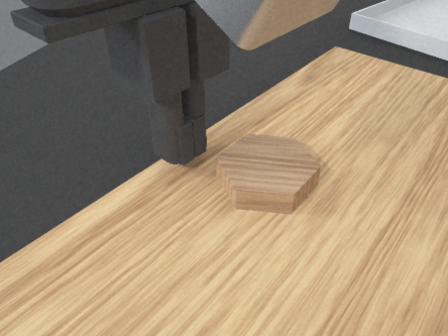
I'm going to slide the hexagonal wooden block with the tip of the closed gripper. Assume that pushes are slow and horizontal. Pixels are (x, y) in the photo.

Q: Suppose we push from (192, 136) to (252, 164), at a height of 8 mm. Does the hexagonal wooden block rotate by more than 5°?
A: No
